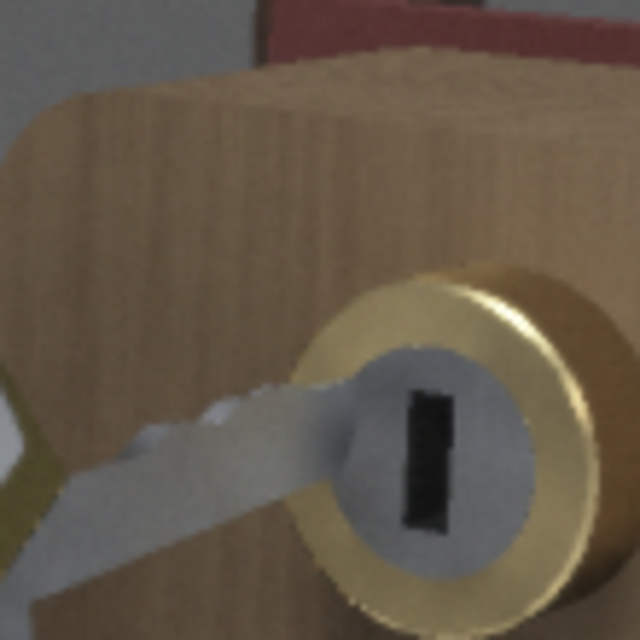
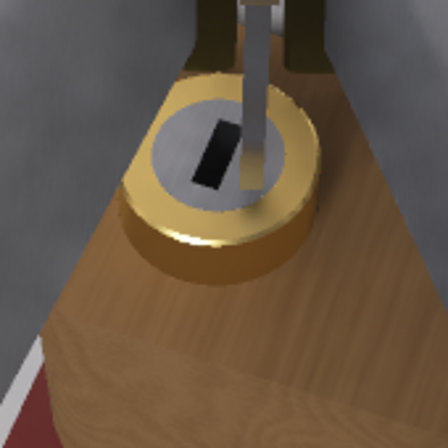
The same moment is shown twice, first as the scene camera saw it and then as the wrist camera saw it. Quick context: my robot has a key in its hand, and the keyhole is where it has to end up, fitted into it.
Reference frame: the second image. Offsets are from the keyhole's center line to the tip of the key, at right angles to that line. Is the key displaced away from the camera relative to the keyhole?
No
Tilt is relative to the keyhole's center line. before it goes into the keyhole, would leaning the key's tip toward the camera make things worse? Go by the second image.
yes
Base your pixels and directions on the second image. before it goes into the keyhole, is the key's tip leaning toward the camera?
yes
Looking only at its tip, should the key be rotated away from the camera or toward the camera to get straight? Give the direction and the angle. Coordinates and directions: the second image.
Away from the camera, 3°
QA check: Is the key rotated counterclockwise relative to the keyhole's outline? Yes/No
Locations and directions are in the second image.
Yes
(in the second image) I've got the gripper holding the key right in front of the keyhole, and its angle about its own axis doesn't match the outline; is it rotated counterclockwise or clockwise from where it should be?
It's rotated 18° counterclockwise from where it should be.
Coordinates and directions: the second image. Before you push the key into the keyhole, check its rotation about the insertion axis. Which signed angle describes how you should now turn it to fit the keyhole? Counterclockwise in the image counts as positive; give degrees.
-18°
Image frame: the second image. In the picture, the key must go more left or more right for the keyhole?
More left
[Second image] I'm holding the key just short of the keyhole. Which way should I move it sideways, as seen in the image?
Left.
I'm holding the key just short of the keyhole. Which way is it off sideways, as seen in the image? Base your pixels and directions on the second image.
Right.
